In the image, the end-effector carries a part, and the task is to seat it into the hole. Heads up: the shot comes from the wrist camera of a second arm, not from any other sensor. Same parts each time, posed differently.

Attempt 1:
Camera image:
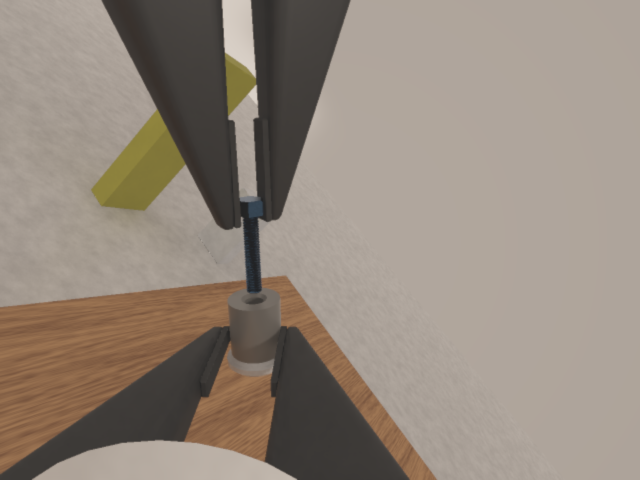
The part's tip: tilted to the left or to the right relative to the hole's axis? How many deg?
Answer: 0°
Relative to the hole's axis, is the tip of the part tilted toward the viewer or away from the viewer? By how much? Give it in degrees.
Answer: 0°
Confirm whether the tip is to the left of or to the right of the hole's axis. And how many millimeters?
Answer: 0 mm
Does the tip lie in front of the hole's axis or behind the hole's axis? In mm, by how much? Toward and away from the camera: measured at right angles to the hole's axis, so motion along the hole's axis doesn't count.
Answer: 0 mm
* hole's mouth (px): [254, 298]
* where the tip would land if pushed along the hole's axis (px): [254, 298]

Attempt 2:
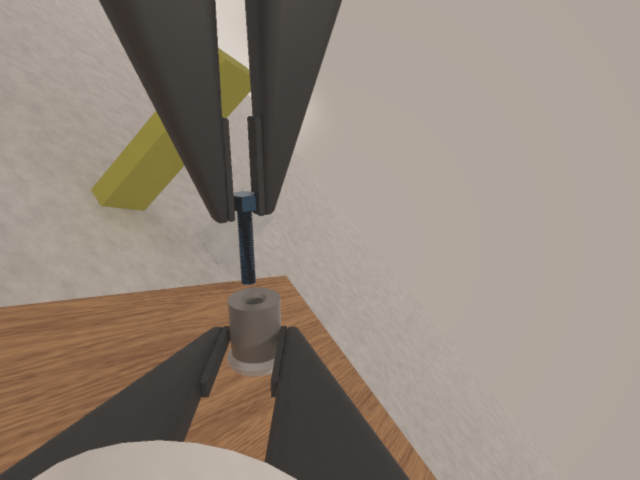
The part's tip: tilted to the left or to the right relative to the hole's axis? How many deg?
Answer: 0°
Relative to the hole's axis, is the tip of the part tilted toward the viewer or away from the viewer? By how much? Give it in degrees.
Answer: 0°
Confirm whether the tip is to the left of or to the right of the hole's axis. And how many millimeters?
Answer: 1 mm left
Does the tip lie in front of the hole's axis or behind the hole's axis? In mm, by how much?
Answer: 6 mm behind
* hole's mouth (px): [254, 298]
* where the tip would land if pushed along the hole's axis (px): [249, 290]

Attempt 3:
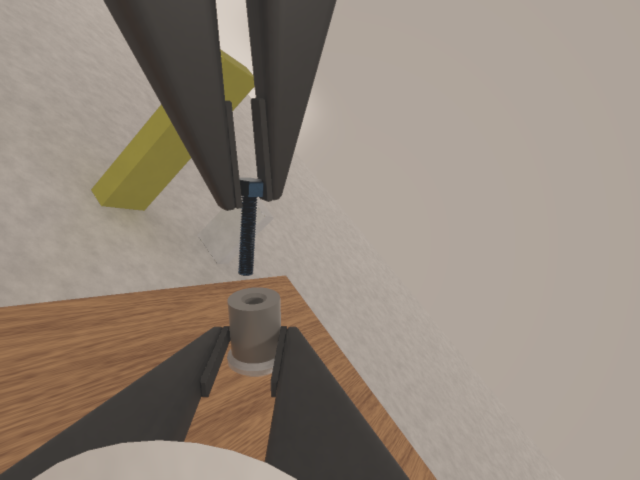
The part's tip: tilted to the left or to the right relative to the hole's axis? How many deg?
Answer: 6° left
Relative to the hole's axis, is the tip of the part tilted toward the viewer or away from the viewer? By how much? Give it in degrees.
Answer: 3° toward
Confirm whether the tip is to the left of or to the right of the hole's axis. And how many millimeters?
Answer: 2 mm left
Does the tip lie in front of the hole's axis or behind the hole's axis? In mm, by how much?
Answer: 2 mm behind
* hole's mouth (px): [254, 298]
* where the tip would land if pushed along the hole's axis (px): [247, 296]
